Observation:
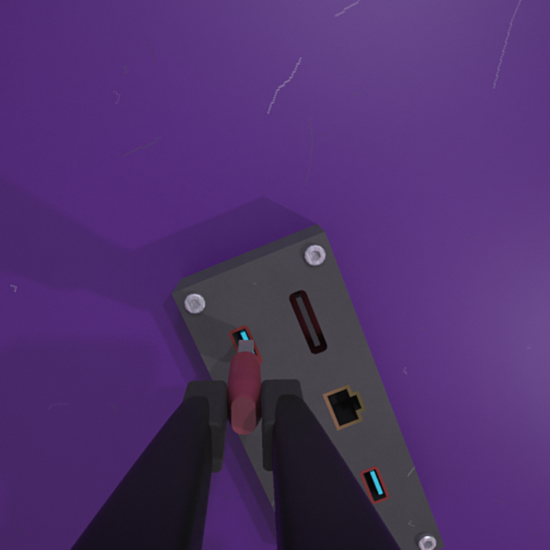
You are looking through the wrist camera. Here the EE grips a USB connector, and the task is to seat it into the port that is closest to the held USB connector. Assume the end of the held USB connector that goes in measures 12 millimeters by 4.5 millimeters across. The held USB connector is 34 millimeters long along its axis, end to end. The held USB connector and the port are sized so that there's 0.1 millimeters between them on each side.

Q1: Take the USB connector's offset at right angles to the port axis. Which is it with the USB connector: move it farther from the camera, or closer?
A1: Move it closer to the camera, 1.3 mm.
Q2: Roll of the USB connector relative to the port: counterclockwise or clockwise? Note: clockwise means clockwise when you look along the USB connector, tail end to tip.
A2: clockwise
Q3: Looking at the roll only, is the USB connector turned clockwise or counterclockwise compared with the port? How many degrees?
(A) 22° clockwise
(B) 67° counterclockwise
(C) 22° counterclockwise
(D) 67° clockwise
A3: A
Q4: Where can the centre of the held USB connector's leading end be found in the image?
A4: (246, 357)
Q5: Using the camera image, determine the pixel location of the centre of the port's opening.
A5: (245, 347)
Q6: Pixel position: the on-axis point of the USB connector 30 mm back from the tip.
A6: (244, 406)
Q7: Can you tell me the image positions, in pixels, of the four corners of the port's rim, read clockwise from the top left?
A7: (231, 333), (245, 328), (259, 361), (246, 366)
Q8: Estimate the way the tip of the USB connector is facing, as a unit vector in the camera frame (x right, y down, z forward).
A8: [-0.04, -0.25, 0.97]
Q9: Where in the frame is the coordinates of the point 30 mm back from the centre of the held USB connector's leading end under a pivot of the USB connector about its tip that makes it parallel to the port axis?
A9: (244, 404)
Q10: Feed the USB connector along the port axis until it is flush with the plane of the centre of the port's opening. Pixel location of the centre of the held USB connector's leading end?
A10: (246, 351)
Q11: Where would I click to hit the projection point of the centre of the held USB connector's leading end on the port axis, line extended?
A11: (245, 353)
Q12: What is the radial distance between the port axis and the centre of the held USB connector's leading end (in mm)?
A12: 1.4 mm
